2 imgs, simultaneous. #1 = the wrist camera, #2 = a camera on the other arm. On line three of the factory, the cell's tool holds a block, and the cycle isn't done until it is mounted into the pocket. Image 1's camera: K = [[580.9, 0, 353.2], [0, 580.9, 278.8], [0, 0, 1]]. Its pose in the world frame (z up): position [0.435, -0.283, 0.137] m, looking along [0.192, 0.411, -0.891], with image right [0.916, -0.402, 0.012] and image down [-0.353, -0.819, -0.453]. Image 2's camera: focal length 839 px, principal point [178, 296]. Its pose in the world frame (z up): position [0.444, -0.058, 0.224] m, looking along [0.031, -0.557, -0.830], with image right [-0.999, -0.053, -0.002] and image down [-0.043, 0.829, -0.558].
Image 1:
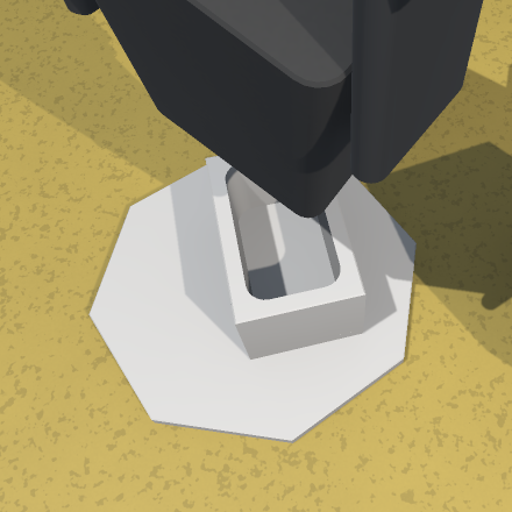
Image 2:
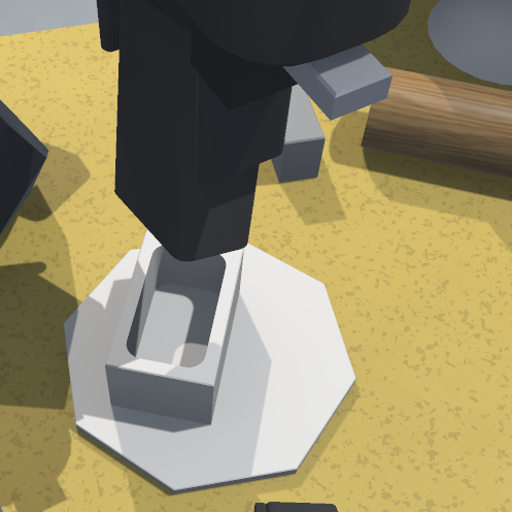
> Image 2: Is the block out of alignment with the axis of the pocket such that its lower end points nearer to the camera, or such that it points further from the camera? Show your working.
If it were straight, the block would be seen about 39° from end-on
It's seen about 59° from end-on
Its tail end leans 59 - 39 = 20° further from the camera, so its lower end points nearer to the camera
=> Nearer
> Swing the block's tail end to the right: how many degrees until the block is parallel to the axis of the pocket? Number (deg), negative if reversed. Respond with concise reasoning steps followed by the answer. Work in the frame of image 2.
Lower end at [178, 216]
30 mm back along its center line: [187, 113]
If it were straight, that would be at [178, 137]
The difference has a component of 9.3 px to the right
At about 4.08 px/mm, that's 9.3 / 4.08 = 2.3 mm
Its tail end leans asin(2.3 / 30) = 4° that way, so its lower end points to the left
=> -4
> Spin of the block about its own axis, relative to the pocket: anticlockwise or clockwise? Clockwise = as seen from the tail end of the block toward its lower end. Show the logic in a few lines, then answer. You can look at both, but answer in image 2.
Across its lower end, its midline runs from [143, 224] to [212, 209]
Matched to the pocket, that would run from [140, 210] to [217, 223]
So it's rolled about 40° anticlockwise
=> Anticlockwise
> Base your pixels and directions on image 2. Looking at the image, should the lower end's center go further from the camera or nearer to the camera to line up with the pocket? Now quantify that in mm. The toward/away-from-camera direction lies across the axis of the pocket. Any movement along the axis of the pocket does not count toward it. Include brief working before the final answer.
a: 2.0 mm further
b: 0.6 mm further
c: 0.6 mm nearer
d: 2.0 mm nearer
Image 2: lower end at [178, 216], pocket at [177, 302]
Image 1: lower end at [263, 122], pocket at [280, 221]
Let g be the gap along the axis, d the offset away from image 2's camera, and s the offset to the right in image 2
s ≈ 0.3 mm
In image 2 it looks 23.3 mm out along the axis: 0.55 g + 0.83 d = 23.3
In image 1 it looks 19.9 mm out along the axis: 0.55 g - 0.81 d - 0.21 s = 19.9
Solving: g = 39.3 mm, d = 2.0 mm
=> d
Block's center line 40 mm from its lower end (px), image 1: [245, 3]
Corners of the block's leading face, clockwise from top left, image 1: [216, 24], [374, 143], [311, 223], [149, 102]
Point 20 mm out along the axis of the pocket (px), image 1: [272, 174]
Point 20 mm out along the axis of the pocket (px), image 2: [177, 264]
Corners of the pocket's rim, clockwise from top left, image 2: [155, 242], [228, 254], [202, 370], [122, 355]
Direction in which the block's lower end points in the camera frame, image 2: [-0.07, 0.80, 0.59]
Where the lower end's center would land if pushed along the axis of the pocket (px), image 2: [178, 297]
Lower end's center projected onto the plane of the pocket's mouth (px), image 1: [282, 227]
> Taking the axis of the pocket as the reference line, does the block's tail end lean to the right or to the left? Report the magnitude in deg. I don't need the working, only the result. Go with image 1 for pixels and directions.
Right, 1°
